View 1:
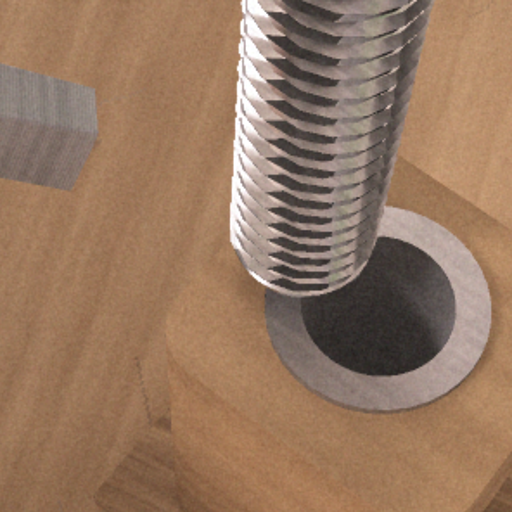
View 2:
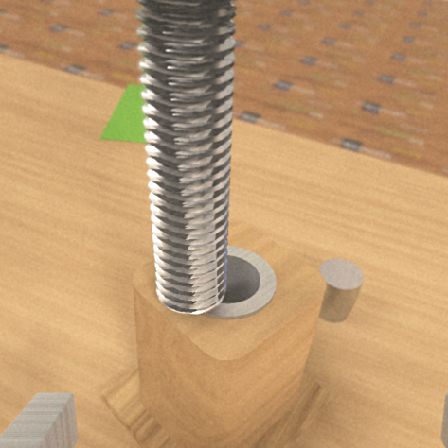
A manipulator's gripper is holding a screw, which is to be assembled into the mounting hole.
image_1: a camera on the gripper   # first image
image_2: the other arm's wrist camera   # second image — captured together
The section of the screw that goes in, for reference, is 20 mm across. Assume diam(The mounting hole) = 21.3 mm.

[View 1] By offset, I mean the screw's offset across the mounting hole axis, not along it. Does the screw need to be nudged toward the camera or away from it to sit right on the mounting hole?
Toward it
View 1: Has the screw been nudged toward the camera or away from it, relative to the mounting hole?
Away from it
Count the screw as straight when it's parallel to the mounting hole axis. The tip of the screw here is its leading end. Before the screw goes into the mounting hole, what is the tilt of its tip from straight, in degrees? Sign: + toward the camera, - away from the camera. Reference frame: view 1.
+2°
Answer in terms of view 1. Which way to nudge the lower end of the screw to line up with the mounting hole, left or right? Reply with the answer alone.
right
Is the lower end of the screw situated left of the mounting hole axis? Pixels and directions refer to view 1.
yes
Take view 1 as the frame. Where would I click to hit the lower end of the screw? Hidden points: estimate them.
(302, 237)
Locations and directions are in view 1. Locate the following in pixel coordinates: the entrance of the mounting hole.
(378, 304)
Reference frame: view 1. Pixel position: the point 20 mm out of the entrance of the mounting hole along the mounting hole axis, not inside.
(398, 229)
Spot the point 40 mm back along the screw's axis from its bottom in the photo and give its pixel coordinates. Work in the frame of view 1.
(331, 37)
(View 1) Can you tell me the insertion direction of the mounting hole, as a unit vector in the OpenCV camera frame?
[-0.04, 0.33, 0.94]
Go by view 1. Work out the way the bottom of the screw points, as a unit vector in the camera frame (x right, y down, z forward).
[-0.05, 0.37, 0.93]
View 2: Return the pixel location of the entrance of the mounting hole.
(226, 278)
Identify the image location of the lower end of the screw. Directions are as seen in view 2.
(191, 291)
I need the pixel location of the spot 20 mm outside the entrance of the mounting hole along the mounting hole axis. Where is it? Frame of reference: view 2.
(231, 226)
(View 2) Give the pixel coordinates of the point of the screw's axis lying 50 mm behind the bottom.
(188, 132)
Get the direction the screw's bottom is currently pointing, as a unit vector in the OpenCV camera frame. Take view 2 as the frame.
[-0.07, 0.81, 0.59]
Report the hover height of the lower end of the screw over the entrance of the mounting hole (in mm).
2.8 mm
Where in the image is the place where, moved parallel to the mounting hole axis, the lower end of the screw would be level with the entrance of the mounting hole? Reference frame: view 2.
(191, 298)
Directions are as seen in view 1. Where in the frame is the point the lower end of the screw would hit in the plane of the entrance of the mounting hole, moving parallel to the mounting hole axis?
(300, 248)
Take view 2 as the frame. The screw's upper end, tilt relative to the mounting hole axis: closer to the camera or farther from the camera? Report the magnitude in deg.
farther, 1 degree
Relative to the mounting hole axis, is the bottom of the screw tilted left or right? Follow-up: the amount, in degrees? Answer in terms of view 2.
right, 2 degrees
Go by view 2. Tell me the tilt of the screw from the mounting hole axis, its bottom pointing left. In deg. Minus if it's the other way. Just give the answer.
-2
